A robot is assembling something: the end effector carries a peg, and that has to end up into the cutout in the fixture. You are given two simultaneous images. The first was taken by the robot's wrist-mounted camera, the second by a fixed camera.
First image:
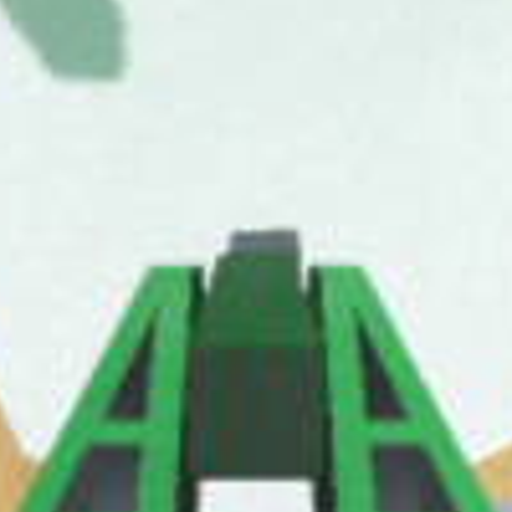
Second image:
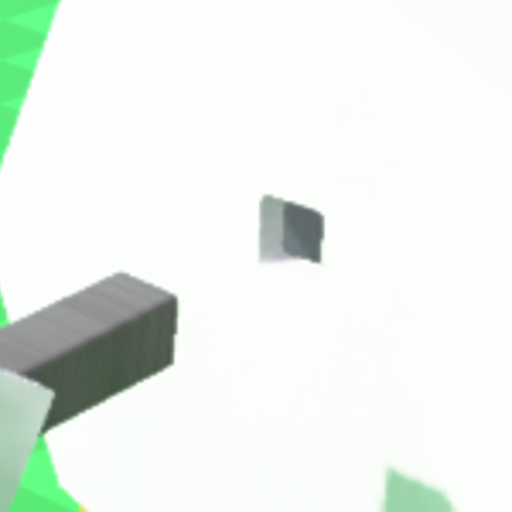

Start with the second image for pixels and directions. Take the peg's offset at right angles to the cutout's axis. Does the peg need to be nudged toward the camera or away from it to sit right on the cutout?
Away from it

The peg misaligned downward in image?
Yes

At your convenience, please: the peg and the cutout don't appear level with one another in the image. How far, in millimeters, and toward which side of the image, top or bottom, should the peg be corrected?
Toward the top, 0.7 mm

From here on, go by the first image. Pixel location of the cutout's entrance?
[265, 266]

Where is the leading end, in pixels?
[256, 293]

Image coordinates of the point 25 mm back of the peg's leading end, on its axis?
[256, 325]

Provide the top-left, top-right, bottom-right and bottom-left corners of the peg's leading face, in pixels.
[219, 256], [293, 256], [293, 330], [219, 330]

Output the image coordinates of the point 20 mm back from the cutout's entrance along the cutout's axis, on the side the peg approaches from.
[266, 284]

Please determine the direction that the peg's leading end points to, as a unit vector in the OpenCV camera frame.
[0.00, 0.00, 1.00]

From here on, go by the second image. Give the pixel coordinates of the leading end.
[147, 317]

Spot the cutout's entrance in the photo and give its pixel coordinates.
[290, 239]

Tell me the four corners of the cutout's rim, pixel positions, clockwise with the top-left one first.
[260, 191], [325, 211], [320, 286], [256, 265]

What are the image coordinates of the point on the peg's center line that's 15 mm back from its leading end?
[59, 361]

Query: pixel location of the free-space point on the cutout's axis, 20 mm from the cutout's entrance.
[185, 291]

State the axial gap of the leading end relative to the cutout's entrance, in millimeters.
28.3

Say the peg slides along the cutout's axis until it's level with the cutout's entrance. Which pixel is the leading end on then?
[298, 241]

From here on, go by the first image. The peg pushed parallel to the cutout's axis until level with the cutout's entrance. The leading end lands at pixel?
[256, 267]
